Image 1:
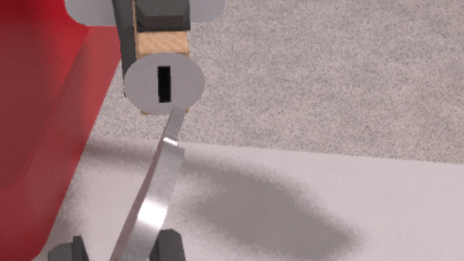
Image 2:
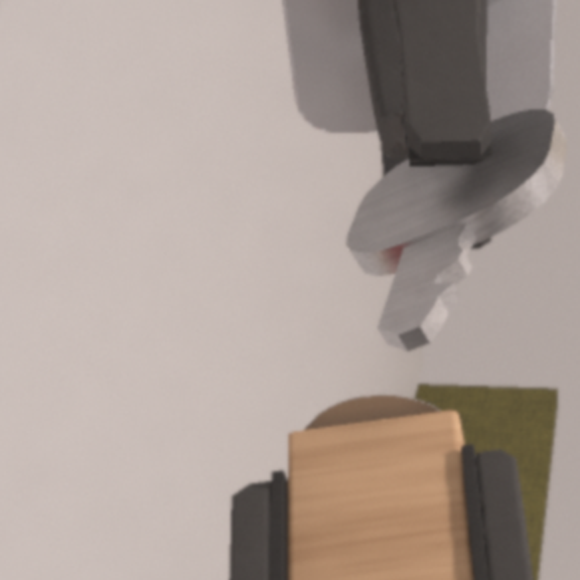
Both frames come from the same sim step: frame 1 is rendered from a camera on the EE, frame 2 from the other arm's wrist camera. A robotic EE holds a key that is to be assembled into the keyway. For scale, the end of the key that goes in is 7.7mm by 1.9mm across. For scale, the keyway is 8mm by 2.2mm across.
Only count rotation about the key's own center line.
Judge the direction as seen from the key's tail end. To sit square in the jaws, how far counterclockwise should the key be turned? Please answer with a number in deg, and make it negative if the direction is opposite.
29
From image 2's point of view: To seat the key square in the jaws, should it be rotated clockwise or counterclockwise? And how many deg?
29° clockwise
